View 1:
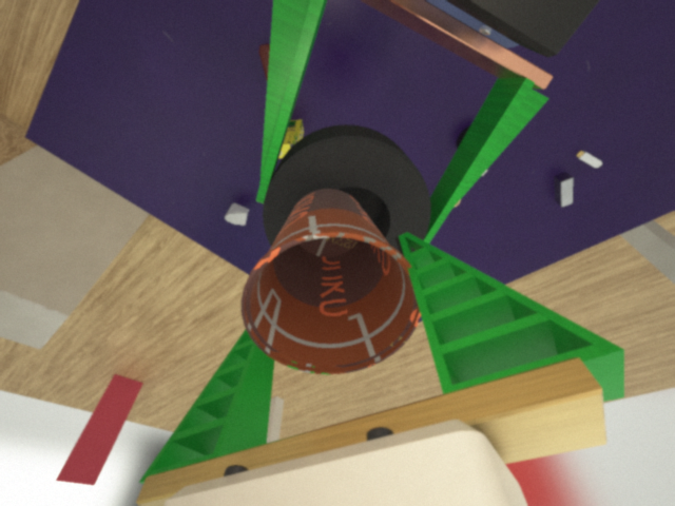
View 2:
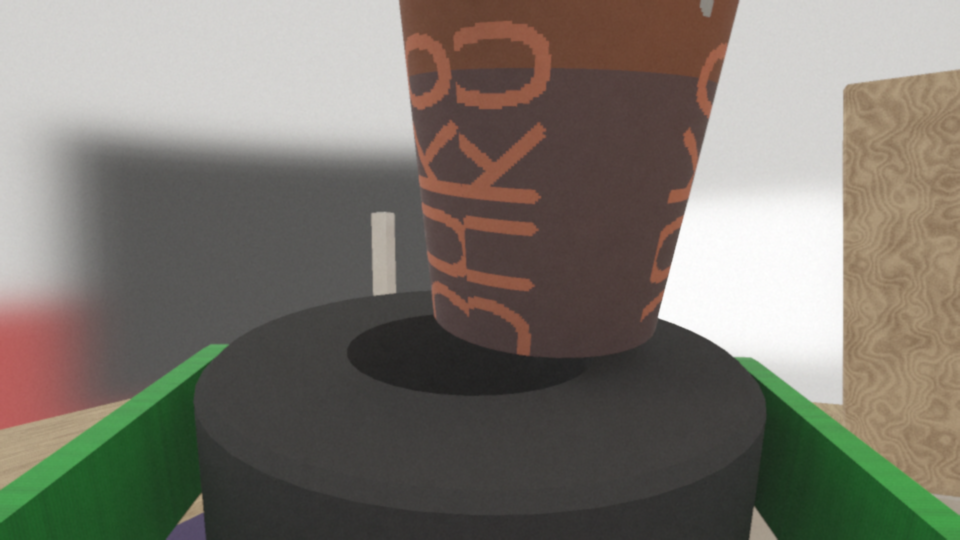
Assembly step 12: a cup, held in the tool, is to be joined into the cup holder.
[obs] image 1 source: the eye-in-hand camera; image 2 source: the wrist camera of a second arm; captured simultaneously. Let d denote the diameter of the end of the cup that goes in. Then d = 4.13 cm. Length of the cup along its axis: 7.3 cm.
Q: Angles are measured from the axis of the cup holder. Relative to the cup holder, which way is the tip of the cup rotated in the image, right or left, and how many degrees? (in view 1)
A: Left, 2 degrees

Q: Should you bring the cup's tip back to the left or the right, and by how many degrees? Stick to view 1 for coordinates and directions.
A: The right, 2°

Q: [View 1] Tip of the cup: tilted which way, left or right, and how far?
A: 2° to the left

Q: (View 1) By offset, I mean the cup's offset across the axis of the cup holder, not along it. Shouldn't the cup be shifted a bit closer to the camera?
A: No

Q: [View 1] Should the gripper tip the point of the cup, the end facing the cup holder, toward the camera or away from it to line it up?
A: Toward the camera

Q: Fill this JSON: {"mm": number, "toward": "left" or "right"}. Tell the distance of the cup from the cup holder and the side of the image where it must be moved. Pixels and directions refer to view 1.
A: {"mm": 13, "toward": "right"}

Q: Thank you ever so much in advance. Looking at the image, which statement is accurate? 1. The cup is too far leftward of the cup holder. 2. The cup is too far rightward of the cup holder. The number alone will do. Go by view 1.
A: 1

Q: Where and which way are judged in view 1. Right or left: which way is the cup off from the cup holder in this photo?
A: It's off to the left.
